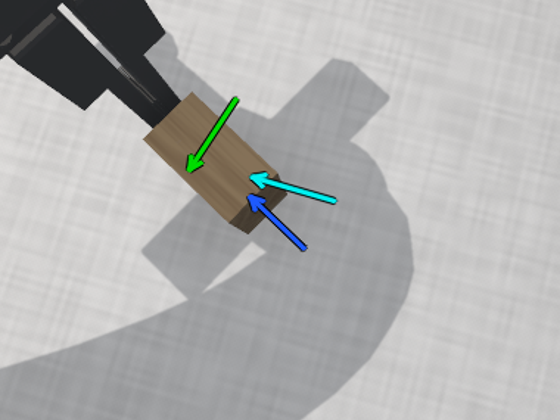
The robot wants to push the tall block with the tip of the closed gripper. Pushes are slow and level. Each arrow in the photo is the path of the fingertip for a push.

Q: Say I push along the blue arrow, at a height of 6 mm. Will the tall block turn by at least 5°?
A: No
